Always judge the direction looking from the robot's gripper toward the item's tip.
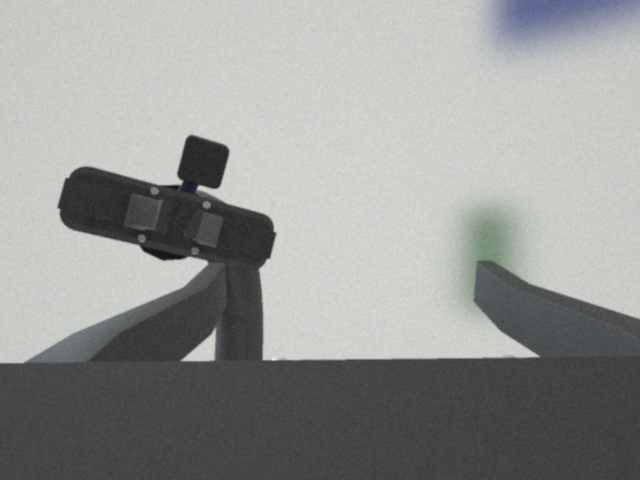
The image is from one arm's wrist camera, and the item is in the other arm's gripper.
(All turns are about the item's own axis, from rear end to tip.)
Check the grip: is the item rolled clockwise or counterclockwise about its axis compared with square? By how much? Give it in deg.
counterclockwise, 19°
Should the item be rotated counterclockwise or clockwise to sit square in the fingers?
clockwise
